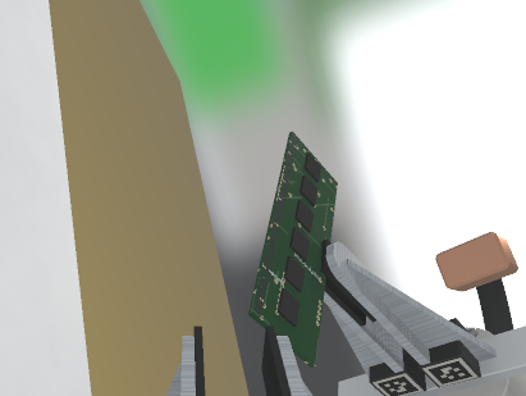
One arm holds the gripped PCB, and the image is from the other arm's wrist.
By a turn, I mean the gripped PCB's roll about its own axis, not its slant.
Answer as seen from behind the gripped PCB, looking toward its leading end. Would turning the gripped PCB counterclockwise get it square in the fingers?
no
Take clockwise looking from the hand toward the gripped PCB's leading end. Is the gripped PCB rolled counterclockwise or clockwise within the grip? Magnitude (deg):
counterclockwise, 4°
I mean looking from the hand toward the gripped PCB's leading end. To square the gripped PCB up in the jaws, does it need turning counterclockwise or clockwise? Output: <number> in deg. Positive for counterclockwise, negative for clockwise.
-4
